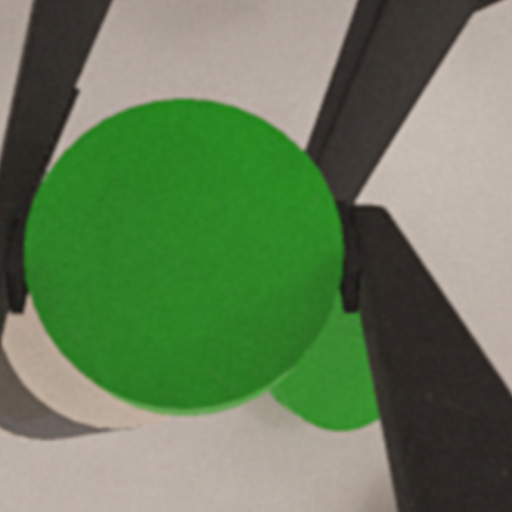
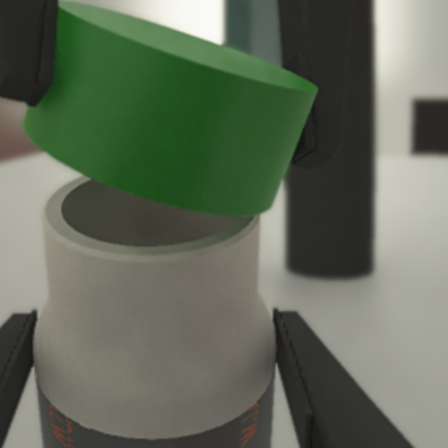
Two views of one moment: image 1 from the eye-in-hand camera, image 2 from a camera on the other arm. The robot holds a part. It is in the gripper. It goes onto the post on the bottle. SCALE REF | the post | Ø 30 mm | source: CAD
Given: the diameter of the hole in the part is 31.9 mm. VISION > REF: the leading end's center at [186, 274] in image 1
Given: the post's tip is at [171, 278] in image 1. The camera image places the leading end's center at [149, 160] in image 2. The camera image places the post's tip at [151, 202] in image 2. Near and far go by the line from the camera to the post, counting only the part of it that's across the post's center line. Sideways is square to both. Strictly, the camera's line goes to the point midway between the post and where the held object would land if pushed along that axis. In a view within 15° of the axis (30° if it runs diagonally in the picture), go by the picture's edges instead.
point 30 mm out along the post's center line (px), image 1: [263, 231]
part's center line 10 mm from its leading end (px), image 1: [185, 259]
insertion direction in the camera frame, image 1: [-0.37, 0.19, 0.91]
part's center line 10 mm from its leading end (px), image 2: [173, 89]
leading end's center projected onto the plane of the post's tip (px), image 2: [150, 201]
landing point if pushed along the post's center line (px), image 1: [170, 282]
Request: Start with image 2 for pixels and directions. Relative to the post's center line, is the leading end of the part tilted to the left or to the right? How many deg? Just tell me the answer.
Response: 19° left
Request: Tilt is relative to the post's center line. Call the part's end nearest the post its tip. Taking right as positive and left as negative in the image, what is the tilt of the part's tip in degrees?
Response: -19°
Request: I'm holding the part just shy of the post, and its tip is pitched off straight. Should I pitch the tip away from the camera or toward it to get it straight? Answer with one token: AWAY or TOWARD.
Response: AWAY
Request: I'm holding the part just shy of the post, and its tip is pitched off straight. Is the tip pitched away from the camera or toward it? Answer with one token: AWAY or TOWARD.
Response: TOWARD
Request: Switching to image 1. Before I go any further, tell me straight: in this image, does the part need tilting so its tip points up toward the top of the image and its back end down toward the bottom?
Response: Yes
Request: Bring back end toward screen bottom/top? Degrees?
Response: Toward screen bottom, 9°
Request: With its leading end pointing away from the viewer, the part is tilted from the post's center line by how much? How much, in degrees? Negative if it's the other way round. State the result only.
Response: +18
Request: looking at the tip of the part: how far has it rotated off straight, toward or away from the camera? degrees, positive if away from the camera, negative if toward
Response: +18°
